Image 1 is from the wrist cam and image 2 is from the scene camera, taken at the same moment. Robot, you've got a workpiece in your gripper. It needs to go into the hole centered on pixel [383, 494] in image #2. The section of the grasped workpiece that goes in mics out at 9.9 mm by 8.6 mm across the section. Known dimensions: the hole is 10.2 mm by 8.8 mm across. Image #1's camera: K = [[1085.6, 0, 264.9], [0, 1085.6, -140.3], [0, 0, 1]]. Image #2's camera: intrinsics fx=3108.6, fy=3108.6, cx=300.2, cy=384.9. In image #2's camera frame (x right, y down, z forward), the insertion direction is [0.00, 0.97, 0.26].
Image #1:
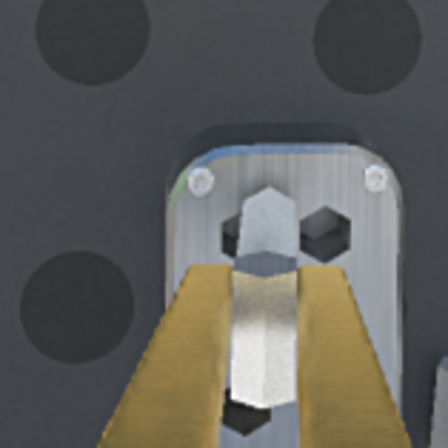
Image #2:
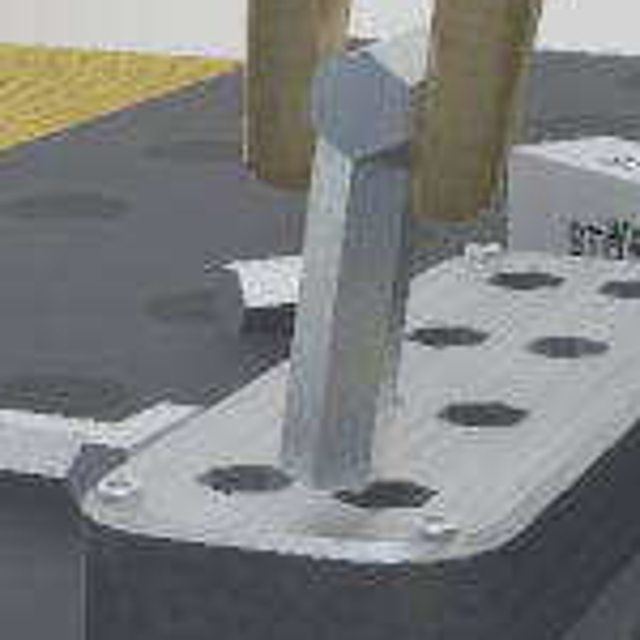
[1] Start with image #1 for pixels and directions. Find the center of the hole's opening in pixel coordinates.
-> [247, 236]
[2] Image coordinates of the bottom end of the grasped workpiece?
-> [269, 214]
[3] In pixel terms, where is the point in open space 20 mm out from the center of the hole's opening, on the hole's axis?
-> [258, 283]
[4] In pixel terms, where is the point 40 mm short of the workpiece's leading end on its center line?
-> [263, 315]
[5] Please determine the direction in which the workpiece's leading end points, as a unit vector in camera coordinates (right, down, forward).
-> [0.02, 0.00, 1.00]
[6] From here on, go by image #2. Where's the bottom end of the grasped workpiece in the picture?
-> [331, 476]
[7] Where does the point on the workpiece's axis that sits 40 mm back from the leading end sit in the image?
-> [385, 40]
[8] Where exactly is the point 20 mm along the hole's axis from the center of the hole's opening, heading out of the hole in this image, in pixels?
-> [385, 279]
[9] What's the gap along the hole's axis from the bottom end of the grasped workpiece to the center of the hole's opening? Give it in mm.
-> 2.6 mm
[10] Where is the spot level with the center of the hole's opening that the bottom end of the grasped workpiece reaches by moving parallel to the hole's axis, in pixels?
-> [331, 503]
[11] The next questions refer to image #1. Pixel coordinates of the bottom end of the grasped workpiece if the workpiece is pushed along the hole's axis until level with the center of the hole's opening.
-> [267, 209]
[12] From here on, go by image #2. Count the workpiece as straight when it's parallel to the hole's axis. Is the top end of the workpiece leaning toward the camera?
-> Yes
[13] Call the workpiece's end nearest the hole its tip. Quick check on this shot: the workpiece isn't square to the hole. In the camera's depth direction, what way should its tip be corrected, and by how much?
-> Toward the camera, 3°
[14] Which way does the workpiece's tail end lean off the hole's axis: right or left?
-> right
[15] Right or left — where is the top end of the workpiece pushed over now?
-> It is pushed over to the right.
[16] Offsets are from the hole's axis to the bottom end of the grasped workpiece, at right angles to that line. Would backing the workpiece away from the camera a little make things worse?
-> No
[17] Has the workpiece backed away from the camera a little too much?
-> No
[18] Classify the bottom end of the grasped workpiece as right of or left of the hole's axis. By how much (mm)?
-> left, 4.8 mm
